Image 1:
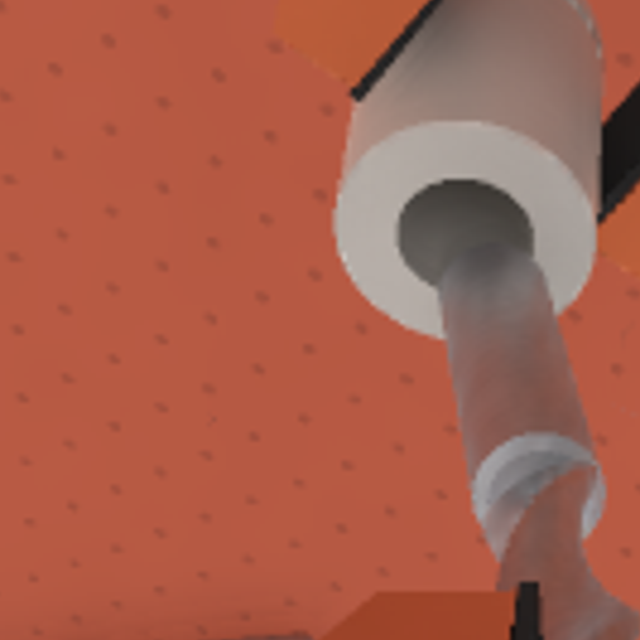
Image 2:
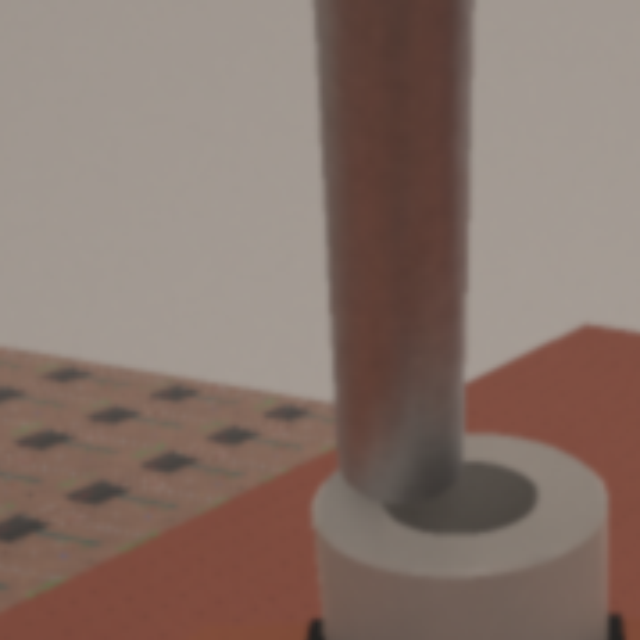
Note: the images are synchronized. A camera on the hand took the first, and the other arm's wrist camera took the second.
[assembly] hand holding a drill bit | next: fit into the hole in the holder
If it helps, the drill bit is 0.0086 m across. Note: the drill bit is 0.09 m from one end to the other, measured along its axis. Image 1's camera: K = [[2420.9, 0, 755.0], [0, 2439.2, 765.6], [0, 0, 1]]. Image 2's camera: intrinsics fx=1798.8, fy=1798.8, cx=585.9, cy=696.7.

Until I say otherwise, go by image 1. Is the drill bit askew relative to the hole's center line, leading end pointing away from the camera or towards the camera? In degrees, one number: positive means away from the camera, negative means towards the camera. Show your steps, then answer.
If it were straight, the drill bit would be seen about 36° from end-on
It's seen about 19° from end-on
Its rear end leans 36 - 19 = 17° towards the camera, so its leading end points away from the camera
Answer: 17

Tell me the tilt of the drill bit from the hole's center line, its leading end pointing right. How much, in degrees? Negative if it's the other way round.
-6

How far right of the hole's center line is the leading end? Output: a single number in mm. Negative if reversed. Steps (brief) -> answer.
Leading end at (493, 293), hole at (465, 238)
Gap along the axis ≈ 1.2 mm
Pushed straight in, it lands at (493, 283)
Its miss has a component of 32.5 px right
Scale that way ≈ 12.96 px/mm
Offset = 32.5 / 12.96 = 2.5 mm
Answer: 2.5

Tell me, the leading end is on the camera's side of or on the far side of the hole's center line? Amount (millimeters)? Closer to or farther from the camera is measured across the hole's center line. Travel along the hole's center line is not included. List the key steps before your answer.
Image 1: leading end at (493, 293), hole at (465, 238)
Image 2: leading end at (400, 467), hole at (460, 496)
Let g be the gap along the axis, d the offset away from image 1's camera, and s the offset to the right in image 1
s ≈ 2.5 mm
In image 1 it looks 3.8 mm out along the axis: 0.57 g + 0.82 d - 0.01 s = 3.8
In image 2 it looks 2.2 mm out along the axis: 0.88 g + 0.42 d - 0.22 s = 2.2
Solving: g = 1.3 mm, d = 3.7 mm
Answer: Far side, 3.7 mm

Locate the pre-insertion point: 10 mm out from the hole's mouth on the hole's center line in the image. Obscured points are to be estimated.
(457, 316)

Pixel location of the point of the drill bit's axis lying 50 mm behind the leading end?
(555, 564)

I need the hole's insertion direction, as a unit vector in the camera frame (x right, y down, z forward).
[-0.02, -0.72, 0.69]

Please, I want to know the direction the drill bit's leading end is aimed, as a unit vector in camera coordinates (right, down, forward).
[-0.17, -0.49, 0.85]

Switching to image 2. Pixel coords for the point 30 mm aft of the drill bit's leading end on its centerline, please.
(395, 84)

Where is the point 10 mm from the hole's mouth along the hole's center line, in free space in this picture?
(454, 360)

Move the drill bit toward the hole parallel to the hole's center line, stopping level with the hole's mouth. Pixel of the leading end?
(401, 483)

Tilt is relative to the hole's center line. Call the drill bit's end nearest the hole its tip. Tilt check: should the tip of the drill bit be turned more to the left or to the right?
right

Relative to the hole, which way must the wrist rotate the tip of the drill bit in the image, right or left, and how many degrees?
Right, 2 degrees

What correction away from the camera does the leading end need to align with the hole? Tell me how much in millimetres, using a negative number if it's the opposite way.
-2.3

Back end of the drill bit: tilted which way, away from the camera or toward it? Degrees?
Toward the camera, 18°
